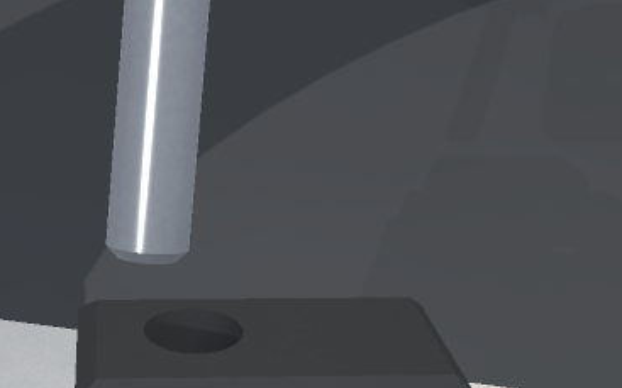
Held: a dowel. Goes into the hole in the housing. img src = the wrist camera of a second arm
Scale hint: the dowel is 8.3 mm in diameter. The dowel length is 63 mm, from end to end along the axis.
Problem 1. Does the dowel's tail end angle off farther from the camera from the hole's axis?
yes
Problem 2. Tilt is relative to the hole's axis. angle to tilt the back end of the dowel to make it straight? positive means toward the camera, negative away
+14°
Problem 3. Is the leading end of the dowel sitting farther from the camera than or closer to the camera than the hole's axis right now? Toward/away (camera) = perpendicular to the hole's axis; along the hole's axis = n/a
farther
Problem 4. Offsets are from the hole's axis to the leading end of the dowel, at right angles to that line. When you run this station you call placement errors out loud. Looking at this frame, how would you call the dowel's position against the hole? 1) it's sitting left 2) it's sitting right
1
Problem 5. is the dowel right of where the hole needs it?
no
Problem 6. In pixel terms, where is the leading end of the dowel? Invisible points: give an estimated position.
(146, 258)
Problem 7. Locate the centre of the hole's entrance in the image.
(193, 330)
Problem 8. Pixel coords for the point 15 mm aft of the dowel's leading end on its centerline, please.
(158, 109)
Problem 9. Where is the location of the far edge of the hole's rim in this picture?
(192, 308)
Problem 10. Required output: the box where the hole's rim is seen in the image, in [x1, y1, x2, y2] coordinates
[144, 308, 242, 353]
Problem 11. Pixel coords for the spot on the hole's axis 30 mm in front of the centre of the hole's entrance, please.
(202, 3)
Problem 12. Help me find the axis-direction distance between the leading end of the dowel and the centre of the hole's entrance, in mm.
2.1
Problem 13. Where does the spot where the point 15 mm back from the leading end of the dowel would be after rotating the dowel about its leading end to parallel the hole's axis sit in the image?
(148, 114)
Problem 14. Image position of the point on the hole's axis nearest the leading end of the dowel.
(193, 309)
